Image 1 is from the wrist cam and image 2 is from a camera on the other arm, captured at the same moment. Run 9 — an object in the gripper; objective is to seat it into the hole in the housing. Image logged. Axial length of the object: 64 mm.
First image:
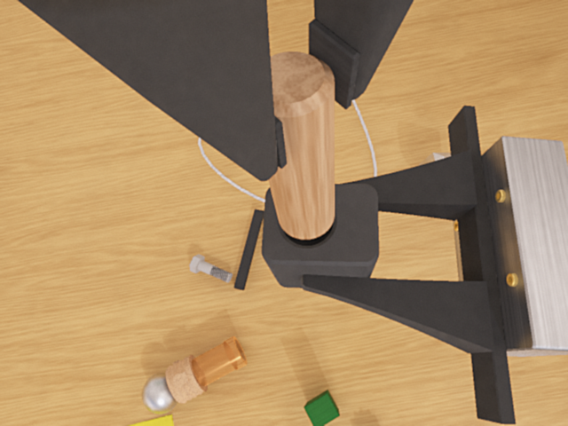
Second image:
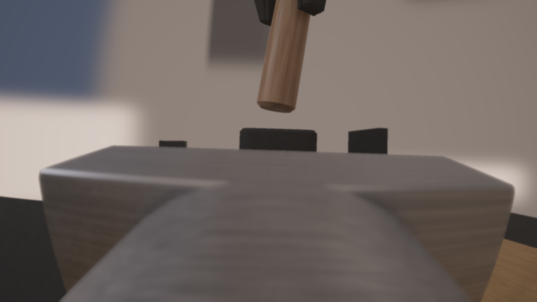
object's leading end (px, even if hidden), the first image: (306, 216)
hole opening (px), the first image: (307, 219)
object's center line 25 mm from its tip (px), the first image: (301, 176)
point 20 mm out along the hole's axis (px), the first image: (303, 199)
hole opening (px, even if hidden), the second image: (280, 132)
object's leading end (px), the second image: (275, 109)
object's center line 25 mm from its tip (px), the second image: (283, 61)
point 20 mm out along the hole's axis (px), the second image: (281, 92)
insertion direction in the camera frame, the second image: [-0.03, 1.00, 0.01]
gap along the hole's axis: 11.1 mm
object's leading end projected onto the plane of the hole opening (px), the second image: (274, 132)
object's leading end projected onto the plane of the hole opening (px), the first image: (308, 226)
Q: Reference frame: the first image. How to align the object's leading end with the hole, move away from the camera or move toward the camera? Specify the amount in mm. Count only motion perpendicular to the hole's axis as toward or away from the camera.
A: 2.8 mm away
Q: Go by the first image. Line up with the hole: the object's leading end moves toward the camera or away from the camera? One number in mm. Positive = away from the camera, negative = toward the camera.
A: +2.8
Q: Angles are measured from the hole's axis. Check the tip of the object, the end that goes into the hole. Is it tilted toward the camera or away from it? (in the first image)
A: Toward the camera
